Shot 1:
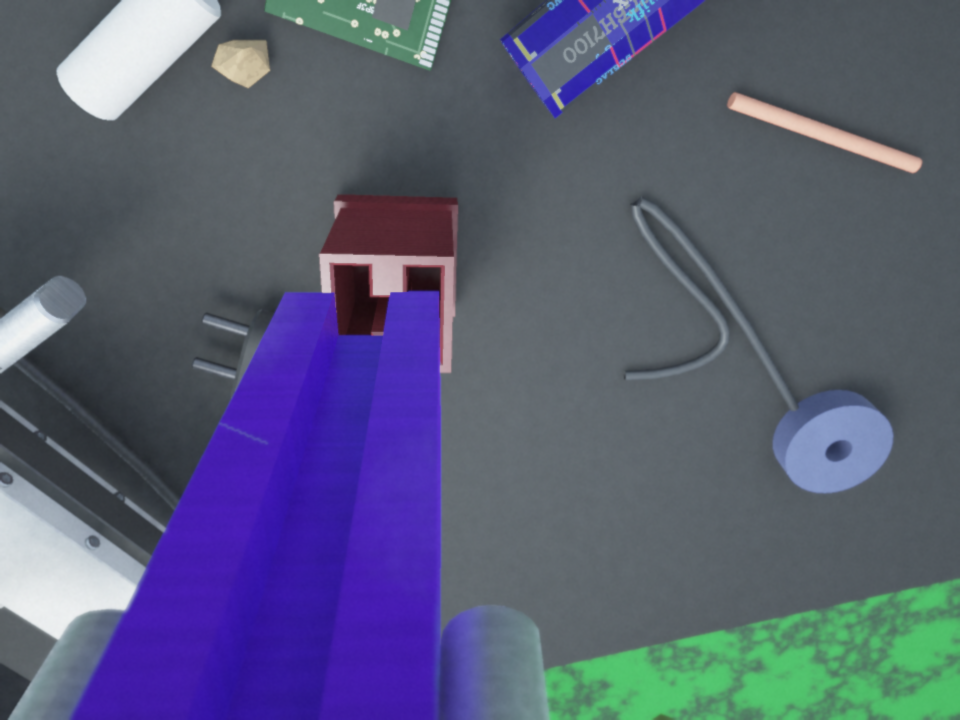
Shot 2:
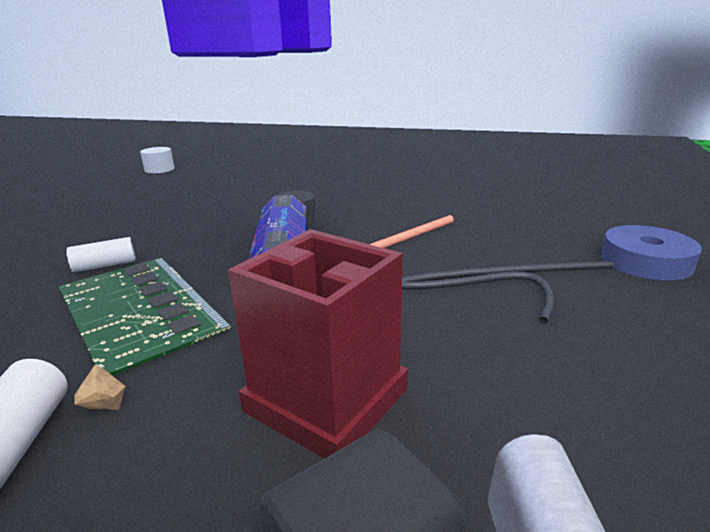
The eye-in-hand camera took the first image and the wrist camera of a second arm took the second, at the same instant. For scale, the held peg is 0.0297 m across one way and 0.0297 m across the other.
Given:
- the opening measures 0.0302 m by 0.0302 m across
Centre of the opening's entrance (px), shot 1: (388, 316)
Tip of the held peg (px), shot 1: (367, 356)
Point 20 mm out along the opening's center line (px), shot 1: (383, 348)
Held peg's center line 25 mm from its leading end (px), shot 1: (354, 424)
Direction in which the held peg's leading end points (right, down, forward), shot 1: [-0.05, -0.48, 0.88]
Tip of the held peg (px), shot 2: (254, 54)
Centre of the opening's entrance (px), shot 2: (317, 261)
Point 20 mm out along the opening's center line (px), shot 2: (313, 197)
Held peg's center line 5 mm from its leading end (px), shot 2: (252, 33)
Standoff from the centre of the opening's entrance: 57 mm
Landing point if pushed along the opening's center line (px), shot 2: (275, 248)
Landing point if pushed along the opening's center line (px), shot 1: (386, 259)
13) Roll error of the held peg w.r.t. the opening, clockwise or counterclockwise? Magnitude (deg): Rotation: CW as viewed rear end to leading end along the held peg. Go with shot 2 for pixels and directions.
2° counterclockwise
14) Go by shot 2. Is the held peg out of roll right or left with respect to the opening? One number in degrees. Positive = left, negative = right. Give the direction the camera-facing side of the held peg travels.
-2
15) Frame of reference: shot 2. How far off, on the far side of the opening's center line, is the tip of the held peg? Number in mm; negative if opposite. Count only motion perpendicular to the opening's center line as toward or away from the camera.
12
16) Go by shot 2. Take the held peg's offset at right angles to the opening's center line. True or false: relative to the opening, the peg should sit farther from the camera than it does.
False
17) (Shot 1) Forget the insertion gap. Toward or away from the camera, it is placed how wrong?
Too much toward the camera
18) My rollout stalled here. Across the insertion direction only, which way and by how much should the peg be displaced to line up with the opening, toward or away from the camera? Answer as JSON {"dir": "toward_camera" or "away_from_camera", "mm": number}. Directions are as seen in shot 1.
{"dir": "away_from_camera", "mm": 17}
